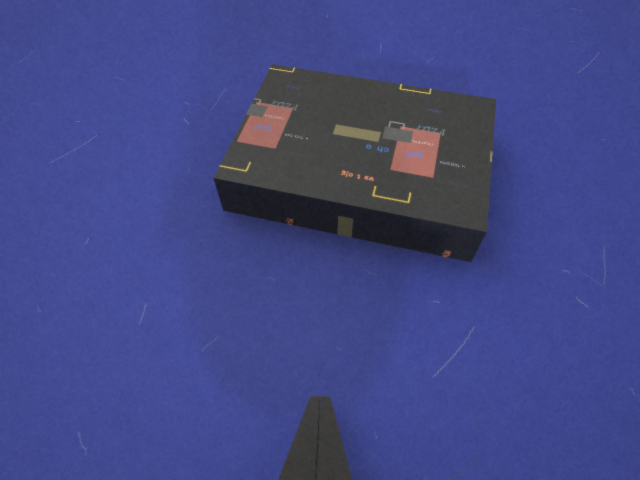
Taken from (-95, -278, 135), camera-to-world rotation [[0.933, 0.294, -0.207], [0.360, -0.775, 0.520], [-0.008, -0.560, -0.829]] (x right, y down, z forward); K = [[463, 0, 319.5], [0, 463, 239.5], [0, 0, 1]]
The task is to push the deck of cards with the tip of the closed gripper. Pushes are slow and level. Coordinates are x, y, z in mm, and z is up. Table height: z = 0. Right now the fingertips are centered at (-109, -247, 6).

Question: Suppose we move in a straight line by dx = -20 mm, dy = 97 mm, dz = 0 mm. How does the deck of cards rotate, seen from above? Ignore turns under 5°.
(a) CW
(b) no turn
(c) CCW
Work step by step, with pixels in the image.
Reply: The push goes from (320, 401) to (361, 145).
In the image, it goes mostly up.
The center of mass is at (362, 153). Projected to the push's height, it's at (361, 159).
The push's line passes through the center of mass.
Pushing up, through the center of mass, slides it with almost no turn.
Answer: b

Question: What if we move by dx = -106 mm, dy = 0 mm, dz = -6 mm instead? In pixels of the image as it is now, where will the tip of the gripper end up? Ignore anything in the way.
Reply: (20, 289)

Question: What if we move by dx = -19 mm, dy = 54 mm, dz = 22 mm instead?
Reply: (325, 187)
